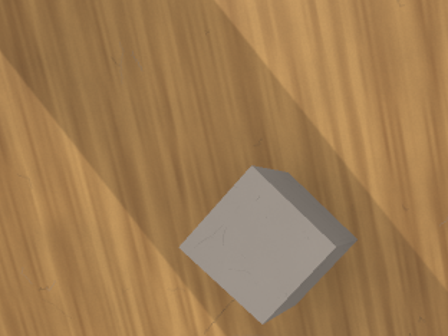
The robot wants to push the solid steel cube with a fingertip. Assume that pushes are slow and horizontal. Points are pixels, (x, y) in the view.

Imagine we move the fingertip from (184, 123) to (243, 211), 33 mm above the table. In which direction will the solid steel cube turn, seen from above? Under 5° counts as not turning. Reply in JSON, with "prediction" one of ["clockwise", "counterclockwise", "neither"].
{"prediction": "neither"}

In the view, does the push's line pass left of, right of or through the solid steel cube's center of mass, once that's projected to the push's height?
Through it

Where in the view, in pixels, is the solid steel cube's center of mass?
(276, 243)

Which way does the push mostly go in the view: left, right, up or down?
down
